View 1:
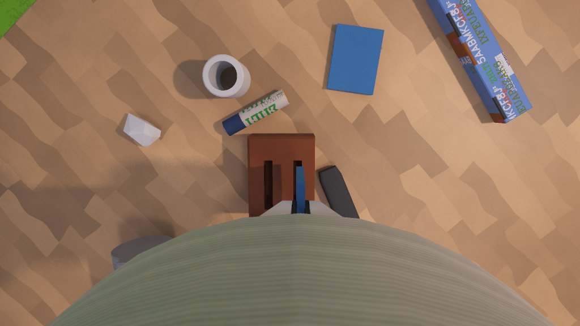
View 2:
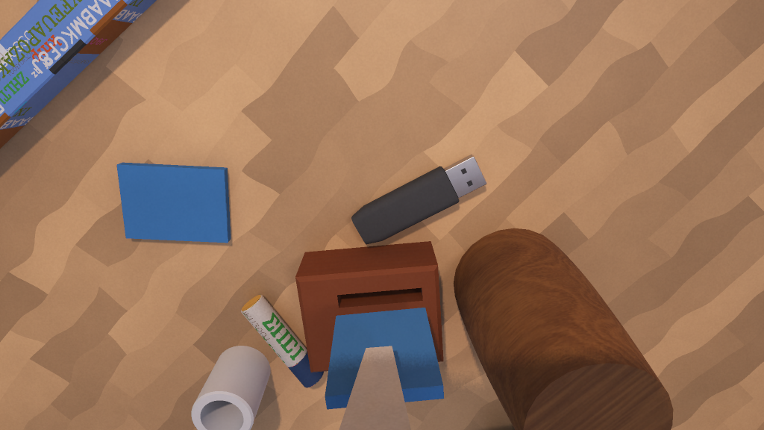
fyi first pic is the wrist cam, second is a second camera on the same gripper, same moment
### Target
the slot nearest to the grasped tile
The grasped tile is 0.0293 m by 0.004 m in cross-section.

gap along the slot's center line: 15 mm
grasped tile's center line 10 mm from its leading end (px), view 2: [381, 332]
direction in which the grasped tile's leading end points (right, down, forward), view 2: [-0.02, -0.30, 0.95]
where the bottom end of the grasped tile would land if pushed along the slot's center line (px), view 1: [299, 186]
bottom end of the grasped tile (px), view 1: [299, 192]
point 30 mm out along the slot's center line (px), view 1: [297, 198]
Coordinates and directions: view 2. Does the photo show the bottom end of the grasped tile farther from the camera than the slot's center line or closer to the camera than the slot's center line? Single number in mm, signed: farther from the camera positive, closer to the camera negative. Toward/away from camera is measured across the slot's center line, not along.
-1
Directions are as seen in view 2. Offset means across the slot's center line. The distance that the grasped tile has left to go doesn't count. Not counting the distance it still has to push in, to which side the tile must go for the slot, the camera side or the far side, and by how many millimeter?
To the far side, 1 mm.
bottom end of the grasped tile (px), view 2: [381, 316]
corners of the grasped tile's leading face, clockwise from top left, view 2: [336, 315], [425, 307], [426, 317], [337, 326]
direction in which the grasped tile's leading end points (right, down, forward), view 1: [0.01, -0.17, 0.98]
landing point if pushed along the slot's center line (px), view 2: [380, 294]
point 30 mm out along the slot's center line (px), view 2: [380, 345]
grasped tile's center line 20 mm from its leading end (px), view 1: [300, 202]
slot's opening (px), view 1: [297, 185]
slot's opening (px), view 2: [380, 297]
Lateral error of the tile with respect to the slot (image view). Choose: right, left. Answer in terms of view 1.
Right
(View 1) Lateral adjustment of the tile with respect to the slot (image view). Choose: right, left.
Left
